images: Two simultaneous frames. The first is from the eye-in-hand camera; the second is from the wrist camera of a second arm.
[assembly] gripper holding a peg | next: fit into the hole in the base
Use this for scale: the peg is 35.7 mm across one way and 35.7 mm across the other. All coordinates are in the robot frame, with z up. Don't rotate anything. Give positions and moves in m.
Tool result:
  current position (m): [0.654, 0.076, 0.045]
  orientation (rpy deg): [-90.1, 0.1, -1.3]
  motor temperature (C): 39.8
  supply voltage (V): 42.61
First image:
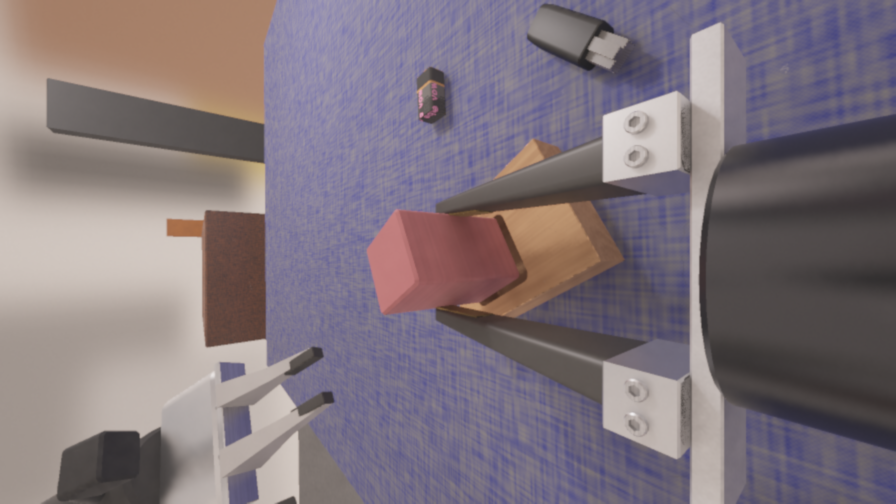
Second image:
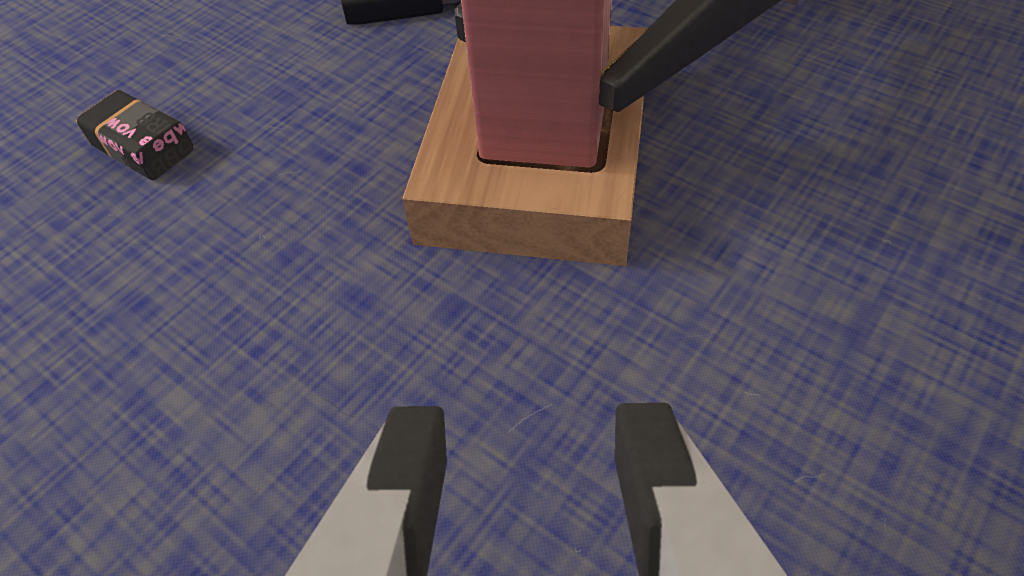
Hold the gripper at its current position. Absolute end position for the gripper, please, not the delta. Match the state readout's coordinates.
[0.654, 0.076, 0.045]
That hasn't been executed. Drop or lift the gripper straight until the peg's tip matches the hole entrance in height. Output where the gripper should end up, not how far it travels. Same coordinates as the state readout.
[0.654, 0.076, 0.045]
